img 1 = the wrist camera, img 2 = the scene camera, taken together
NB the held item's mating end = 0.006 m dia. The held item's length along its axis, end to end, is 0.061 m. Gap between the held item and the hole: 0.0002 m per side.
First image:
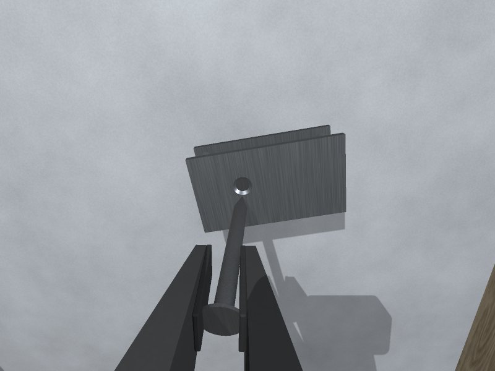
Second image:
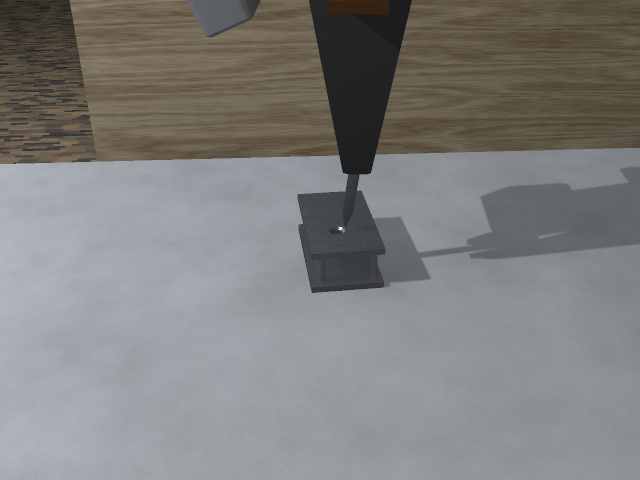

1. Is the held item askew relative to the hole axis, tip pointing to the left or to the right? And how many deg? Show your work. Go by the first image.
Tip at (242, 197)
50 mm back along its center line: (227, 287)
If it were straight, that would be at (242, 271)
The difference has a component of 15.2 px to the left
At about 3.35 px/mm, that's 15.2 / 3.35 = 4.5 mm
Its back end leans asin(4.5 / 50) = 5° that way, so its tip points to the right
=> 5° right

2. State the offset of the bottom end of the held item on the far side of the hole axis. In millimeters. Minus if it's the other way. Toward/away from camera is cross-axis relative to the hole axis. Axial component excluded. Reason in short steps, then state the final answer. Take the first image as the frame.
The first image: tip at (242, 197), hole at (242, 186)
The second image: tip at (345, 226), hole at (336, 230)
Let g be the gap along the axis, d the offset away from the first image's camera, and s the offset to the right in the first image
s ≈ -0.2 mm
In the first image it looks 5.3 mm out along the axis: 0.39 g + 0.92 d = 5.3
In the second image it looks 2.4 mm out along the axis: 0.88 g - 0.01 d + 0.48 s = 2.4
Solving: g = 2.9 mm, d = 4.5 mm
=> 4.5

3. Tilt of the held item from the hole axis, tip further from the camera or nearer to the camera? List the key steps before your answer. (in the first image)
If it were straight, the held item would be seen about 26° from end-on
It's seen about 34° from end-on
Its back end leans 34 - 26 = 8° further from the camera, so its tip points nearer to the camera
=> Nearer
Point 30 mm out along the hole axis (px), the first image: (242, 218)
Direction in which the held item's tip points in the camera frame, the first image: [0.07, -0.51, 0.86]
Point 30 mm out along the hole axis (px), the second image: (337, 181)
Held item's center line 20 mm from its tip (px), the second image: (350, 195)
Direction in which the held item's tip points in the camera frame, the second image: [-0.12, 0.81, 0.57]
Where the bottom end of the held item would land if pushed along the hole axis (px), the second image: (345, 230)
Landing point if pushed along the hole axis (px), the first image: (242, 194)

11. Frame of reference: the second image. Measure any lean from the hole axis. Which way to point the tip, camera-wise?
Toward the camera.

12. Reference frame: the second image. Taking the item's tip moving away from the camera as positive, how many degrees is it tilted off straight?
5°

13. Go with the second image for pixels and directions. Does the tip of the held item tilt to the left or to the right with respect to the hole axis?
Left
